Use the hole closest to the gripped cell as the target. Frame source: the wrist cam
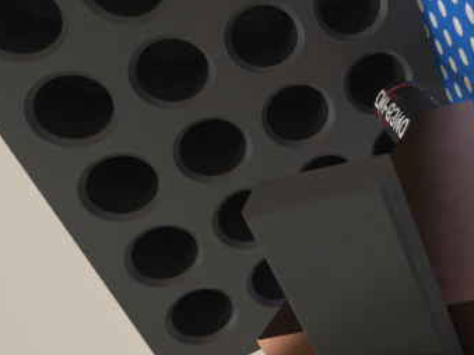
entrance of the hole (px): (379, 82)
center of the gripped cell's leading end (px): (400, 105)
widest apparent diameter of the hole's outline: 59 px
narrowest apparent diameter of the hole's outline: 53 px
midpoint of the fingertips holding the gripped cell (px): (463, 159)
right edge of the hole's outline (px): (407, 78)
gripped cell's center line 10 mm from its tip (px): (409, 115)
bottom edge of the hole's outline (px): (380, 109)
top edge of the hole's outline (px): (377, 54)
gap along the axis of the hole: 10 mm
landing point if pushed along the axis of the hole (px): (392, 94)
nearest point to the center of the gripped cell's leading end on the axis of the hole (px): (386, 92)
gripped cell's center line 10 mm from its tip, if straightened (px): (409, 116)
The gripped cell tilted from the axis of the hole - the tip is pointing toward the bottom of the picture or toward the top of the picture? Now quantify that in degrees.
down, 2°
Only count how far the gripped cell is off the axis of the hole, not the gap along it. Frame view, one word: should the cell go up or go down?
up
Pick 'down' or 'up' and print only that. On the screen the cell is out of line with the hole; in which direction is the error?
down
